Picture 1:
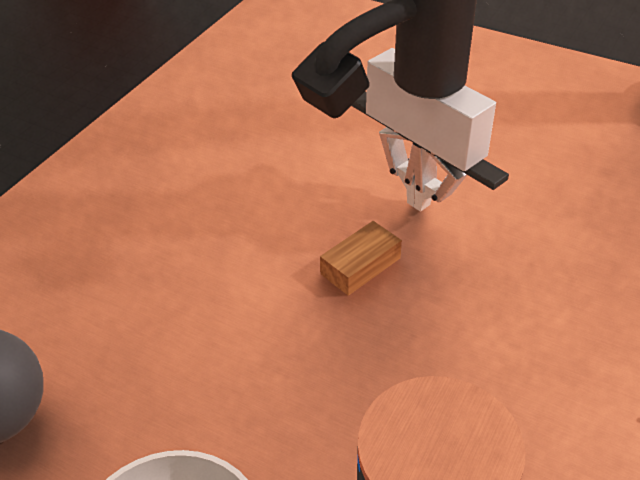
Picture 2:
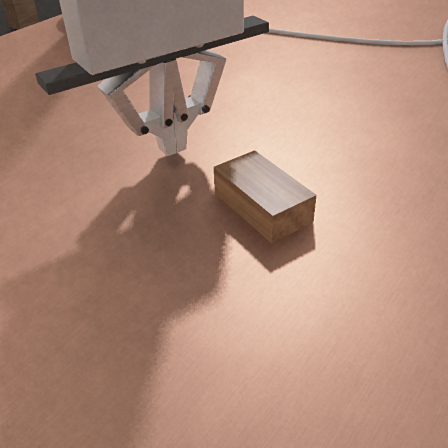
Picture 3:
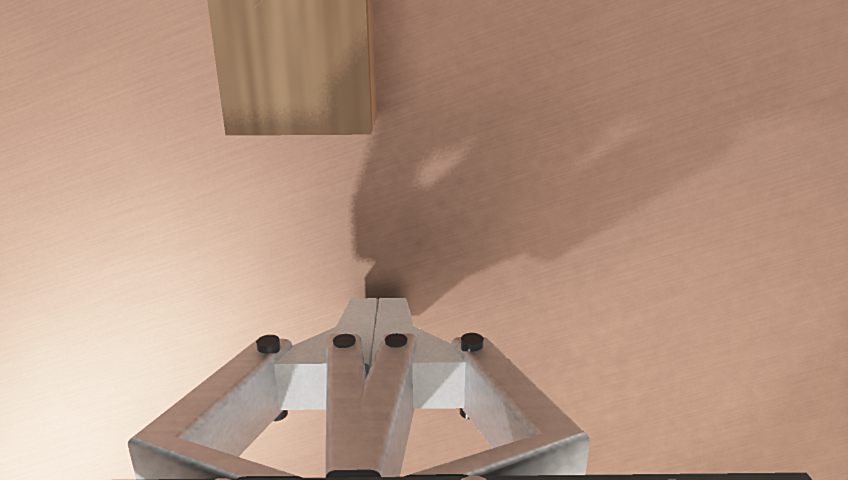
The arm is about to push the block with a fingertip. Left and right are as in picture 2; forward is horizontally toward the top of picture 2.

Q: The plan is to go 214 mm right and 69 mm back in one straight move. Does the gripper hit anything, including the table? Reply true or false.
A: true
